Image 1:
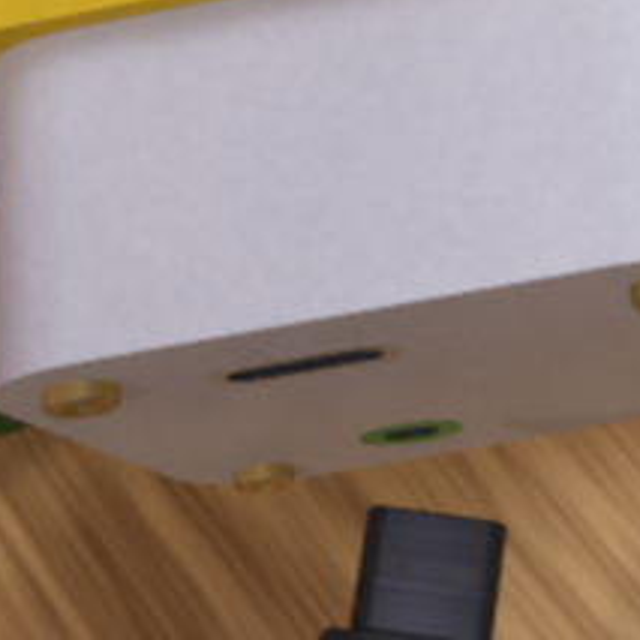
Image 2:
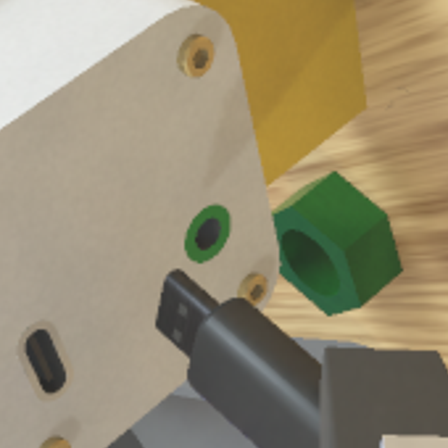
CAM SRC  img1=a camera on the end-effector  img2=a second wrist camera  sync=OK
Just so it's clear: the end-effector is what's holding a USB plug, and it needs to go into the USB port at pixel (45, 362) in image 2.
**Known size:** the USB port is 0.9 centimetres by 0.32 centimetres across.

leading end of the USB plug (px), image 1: [438, 514]
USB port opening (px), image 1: [304, 365]
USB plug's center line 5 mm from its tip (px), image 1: [425, 603]
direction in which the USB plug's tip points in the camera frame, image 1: [0.12, -0.91, 0.40]
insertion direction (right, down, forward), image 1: [-0.14, -0.90, 0.42]
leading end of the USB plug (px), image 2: [166, 298]
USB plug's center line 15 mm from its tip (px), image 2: [270, 389]
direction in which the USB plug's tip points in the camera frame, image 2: [-0.71, -0.64, 0.31]
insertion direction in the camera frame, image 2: [-0.71, -0.48, 0.51]
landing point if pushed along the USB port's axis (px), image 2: [121, 269]
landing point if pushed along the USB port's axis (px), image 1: [425, 391]
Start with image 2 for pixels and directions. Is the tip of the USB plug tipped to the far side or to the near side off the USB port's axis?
near side
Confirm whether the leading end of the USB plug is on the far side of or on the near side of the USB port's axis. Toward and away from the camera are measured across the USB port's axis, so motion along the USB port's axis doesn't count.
far side
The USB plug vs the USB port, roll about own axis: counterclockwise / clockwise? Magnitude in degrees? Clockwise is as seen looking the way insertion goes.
16° clockwise
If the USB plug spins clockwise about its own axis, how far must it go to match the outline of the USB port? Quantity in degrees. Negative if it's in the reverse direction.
-16
